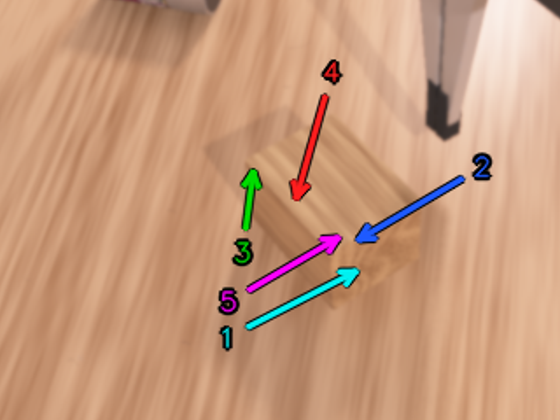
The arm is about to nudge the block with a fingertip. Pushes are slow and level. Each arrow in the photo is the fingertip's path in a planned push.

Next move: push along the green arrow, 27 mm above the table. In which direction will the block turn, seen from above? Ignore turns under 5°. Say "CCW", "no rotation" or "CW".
CW
